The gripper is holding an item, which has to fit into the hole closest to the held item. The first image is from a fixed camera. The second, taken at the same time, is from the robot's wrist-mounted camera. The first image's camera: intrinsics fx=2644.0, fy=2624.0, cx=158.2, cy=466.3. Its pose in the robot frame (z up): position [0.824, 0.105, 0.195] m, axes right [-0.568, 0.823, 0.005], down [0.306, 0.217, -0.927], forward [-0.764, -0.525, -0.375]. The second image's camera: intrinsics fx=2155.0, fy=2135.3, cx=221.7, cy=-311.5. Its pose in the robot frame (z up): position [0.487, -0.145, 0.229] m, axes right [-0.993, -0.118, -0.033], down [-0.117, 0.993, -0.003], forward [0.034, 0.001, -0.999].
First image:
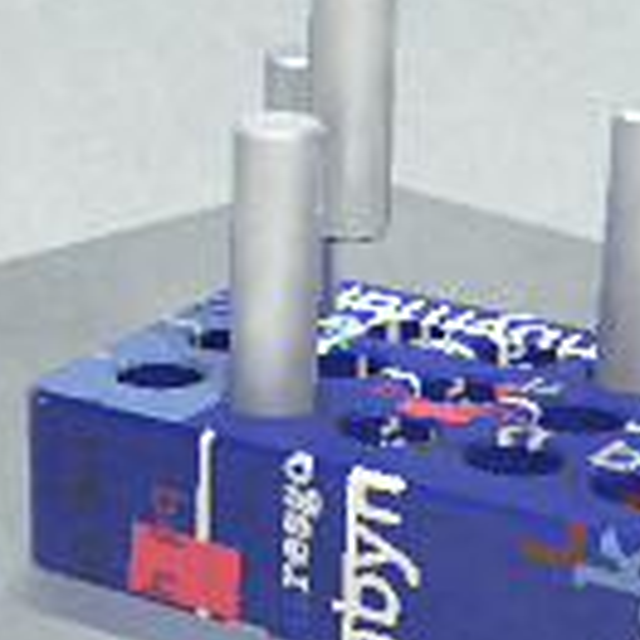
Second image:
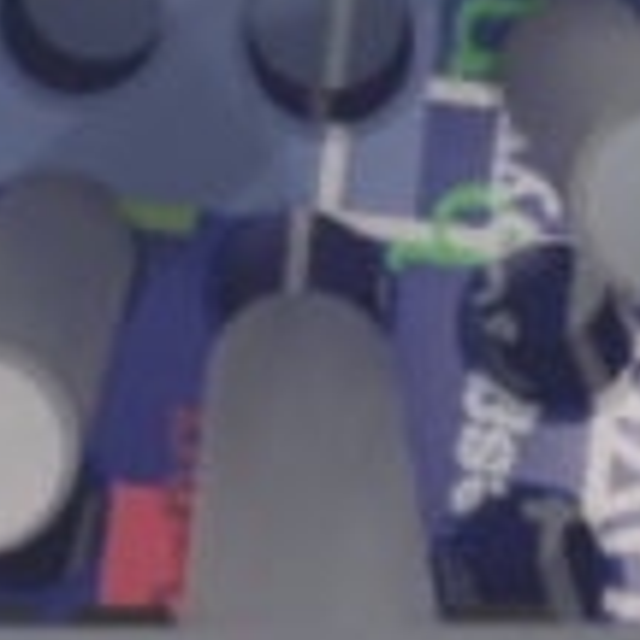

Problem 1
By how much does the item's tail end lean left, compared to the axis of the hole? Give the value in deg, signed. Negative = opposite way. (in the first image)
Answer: 0

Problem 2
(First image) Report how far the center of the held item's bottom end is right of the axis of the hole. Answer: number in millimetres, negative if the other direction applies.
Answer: 0.0
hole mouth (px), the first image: (341, 361)
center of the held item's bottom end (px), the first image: (345, 232)
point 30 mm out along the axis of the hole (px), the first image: (347, 180)
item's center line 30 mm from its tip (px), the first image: (352, 44)
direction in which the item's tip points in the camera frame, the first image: [-0.01, 0.93, 0.37]
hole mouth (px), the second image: (300, 296)
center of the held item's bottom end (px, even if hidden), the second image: (301, 380)
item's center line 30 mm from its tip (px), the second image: (306, 545)
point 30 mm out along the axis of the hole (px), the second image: (302, 419)
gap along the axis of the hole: 21.6 mm
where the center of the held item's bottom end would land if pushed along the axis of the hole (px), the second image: (300, 296)
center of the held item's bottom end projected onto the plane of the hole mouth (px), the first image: (341, 361)
